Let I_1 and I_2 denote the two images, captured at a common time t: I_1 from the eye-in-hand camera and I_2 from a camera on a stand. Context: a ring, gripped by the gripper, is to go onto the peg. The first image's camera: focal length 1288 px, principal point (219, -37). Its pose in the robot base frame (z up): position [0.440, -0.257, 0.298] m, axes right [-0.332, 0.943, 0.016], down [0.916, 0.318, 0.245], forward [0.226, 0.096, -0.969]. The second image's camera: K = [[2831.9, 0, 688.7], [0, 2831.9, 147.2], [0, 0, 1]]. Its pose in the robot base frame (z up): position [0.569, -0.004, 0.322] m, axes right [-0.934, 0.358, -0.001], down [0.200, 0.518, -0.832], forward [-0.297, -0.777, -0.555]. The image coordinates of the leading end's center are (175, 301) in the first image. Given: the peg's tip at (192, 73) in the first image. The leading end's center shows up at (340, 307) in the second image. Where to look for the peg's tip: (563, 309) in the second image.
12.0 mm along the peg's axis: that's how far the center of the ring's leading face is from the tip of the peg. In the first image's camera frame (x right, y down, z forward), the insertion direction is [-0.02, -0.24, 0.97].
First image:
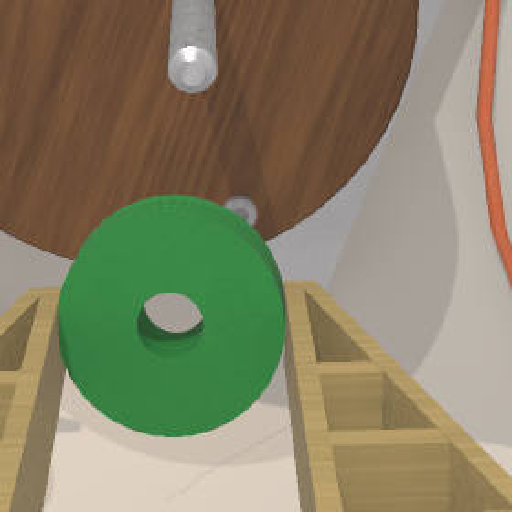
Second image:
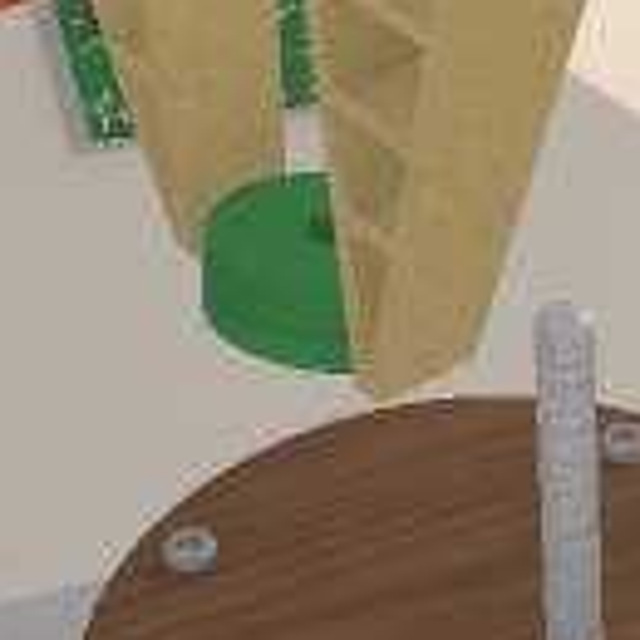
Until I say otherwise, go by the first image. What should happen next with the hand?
Swing the ring's tail end 4° to the right and 10° further from the camera, pivoting on its leading end. Move the ring 1.4 mm to the right and 26.8 mm nearer to the camera. Then guide it straight on.

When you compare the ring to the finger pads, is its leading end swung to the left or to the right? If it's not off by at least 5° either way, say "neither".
neither
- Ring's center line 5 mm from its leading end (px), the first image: (172, 314)
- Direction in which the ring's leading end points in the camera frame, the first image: [0.04, -0.07, 1.00]
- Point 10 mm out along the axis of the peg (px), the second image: (561, 234)
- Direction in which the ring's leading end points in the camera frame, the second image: [-0.10, 0.91, 0.41]
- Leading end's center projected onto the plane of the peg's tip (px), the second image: (348, 399)
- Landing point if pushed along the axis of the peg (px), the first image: (177, 257)
